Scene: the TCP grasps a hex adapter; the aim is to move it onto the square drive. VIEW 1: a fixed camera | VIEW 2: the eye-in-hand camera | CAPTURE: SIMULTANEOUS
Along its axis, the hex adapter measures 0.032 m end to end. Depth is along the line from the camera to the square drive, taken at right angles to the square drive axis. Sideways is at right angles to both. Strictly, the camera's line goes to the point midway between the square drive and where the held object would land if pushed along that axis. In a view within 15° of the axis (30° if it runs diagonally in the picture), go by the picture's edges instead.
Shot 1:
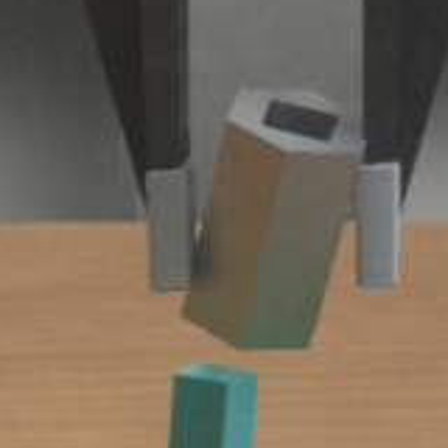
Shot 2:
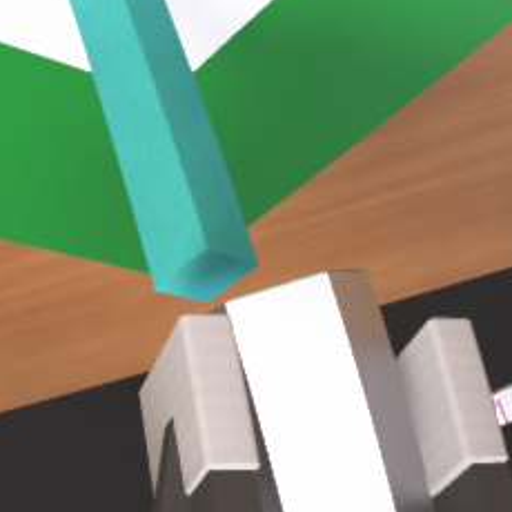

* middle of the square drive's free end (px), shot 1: [216, 372]
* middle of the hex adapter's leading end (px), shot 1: [250, 317]
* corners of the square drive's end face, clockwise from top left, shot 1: [171, 372], [204, 362], [260, 372], [228, 383]
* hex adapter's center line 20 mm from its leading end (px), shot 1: [280, 196]
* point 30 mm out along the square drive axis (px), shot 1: [232, 166]
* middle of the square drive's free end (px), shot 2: [206, 276]
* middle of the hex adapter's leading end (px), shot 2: [273, 297]
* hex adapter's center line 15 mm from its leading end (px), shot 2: [312, 428]
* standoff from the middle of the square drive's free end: 7 mm
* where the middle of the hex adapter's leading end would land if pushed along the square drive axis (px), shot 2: [256, 242]
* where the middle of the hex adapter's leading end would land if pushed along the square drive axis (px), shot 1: [246, 364]
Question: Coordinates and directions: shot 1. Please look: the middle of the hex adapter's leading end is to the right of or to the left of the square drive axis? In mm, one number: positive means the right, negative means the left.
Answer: 4
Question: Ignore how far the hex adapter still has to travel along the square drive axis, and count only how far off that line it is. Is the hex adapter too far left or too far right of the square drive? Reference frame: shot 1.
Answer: right
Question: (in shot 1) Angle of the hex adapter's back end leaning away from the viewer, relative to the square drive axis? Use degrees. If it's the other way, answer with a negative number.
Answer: -17
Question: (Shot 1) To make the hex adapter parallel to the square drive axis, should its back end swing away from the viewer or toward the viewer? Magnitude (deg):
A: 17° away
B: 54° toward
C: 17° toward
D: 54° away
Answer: A
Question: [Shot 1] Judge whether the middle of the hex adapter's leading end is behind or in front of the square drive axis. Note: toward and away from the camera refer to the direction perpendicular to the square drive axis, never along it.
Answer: behind
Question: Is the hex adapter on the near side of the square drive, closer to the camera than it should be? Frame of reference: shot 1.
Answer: No
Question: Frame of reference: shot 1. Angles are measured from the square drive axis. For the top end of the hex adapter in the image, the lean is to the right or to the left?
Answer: right
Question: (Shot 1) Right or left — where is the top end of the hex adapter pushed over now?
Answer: It is pushed over to the right.
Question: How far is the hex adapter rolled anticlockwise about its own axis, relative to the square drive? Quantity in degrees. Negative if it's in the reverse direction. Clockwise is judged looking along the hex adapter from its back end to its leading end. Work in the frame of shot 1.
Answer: 22
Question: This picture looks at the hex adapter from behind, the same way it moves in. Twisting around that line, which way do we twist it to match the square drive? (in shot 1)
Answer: Clockwise.
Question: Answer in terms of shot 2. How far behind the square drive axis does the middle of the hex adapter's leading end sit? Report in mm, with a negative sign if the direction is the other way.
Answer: -4
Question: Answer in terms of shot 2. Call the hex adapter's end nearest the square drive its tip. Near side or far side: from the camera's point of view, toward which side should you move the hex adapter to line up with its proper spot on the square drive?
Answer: Far side
